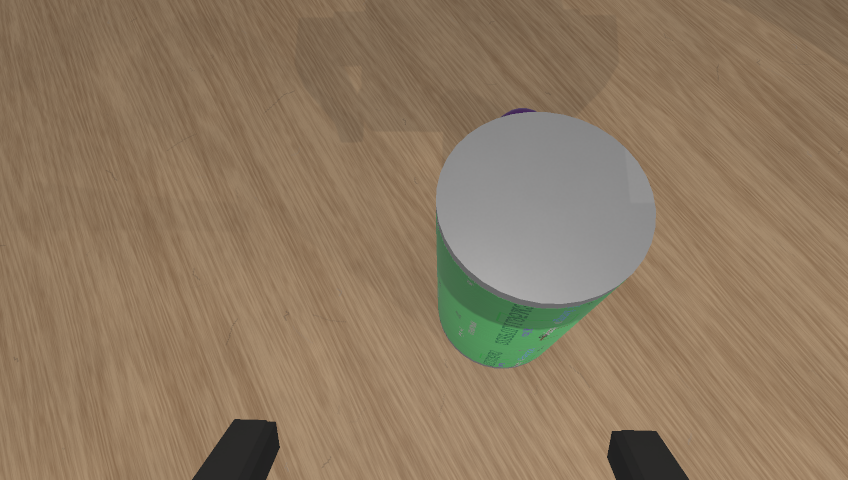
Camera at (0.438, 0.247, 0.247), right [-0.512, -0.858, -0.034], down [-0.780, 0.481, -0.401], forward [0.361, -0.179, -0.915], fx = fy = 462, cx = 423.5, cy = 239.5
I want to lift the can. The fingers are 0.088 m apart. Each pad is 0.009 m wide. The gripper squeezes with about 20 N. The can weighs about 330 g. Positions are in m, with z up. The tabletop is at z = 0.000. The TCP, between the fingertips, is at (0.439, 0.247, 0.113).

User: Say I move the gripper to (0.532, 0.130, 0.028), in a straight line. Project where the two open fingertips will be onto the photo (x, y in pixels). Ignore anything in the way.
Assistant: (452, 165) and (613, 166)

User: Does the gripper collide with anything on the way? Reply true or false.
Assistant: true
